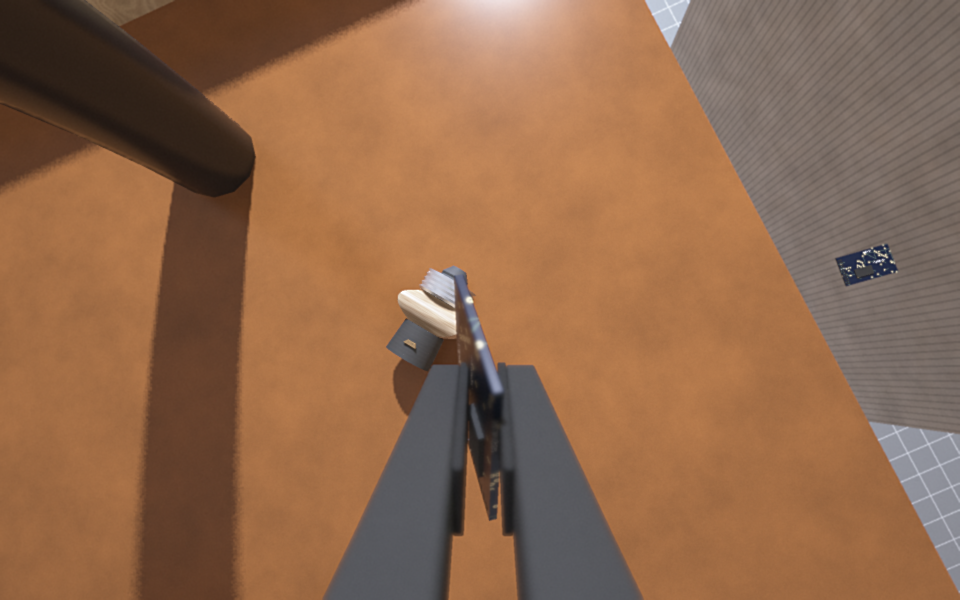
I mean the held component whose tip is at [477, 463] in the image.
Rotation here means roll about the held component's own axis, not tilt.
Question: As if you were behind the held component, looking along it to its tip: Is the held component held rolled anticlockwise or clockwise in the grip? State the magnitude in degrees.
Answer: Anticlockwise, 15°
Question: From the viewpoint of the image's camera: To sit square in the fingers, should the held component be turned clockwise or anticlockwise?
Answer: Clockwise
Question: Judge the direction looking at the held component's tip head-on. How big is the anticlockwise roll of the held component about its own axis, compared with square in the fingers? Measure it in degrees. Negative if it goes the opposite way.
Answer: -15
